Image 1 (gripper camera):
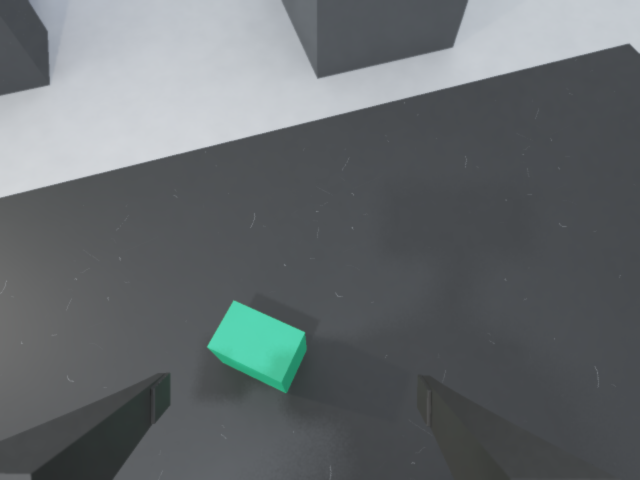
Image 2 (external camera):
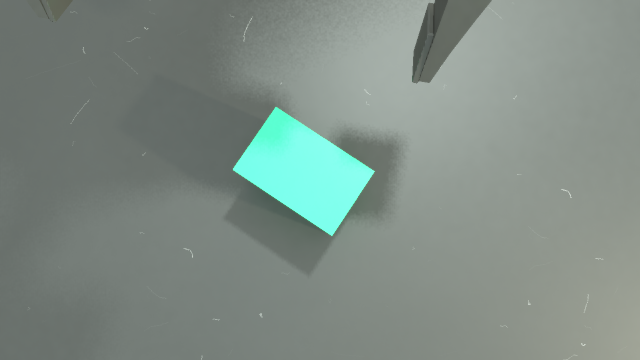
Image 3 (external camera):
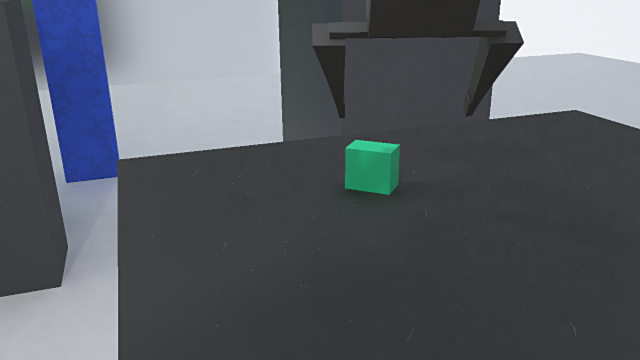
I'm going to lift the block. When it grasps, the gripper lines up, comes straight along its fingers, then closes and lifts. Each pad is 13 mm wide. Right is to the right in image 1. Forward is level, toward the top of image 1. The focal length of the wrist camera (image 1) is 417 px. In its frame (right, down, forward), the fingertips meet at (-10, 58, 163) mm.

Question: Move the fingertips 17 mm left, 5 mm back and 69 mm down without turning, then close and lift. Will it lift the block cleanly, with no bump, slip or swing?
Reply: No.
